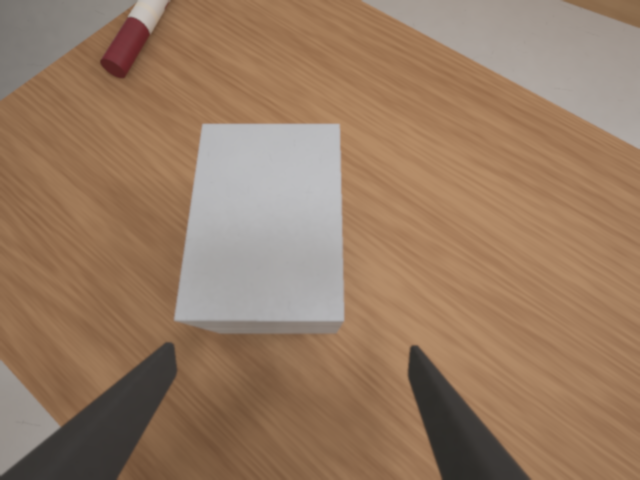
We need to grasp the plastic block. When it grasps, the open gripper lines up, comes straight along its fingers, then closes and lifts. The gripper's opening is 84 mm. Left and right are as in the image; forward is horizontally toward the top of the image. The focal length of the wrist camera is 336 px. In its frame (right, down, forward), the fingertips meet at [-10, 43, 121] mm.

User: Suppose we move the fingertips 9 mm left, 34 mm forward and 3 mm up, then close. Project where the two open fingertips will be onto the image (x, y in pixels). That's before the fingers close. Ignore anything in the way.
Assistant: [162, 264] and [379, 266]

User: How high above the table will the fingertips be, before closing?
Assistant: 58 mm

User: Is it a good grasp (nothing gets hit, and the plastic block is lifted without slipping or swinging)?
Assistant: Yes.
